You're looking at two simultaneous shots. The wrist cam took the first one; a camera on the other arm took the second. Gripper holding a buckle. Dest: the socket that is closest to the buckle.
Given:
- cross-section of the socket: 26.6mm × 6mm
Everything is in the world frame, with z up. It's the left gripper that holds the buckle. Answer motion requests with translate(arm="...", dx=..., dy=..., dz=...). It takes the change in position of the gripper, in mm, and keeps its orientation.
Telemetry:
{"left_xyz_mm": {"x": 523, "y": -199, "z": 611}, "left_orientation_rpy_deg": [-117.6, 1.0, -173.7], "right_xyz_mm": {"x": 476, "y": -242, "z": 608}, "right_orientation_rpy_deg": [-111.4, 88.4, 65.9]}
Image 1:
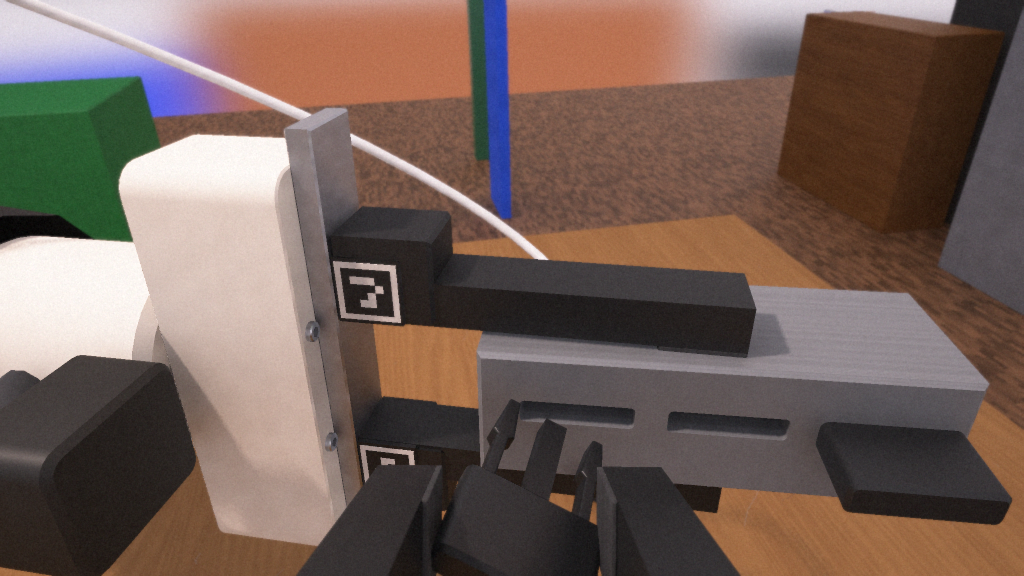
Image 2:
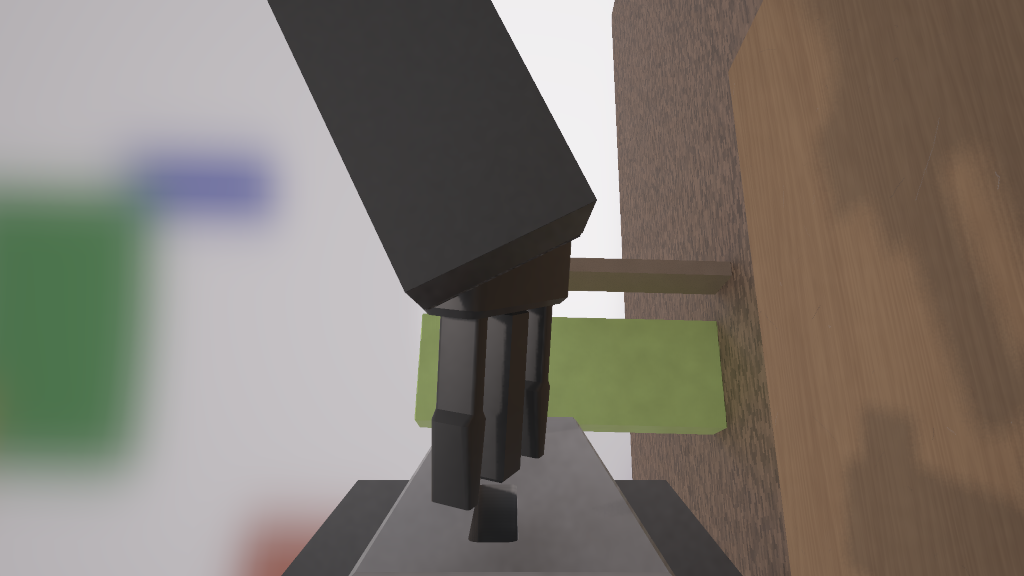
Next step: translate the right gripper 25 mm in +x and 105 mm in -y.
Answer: translate(arm="right", dx=25, dy=-105, dz=0)
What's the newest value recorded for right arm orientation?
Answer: [-111.4, 88.4, 65.9]
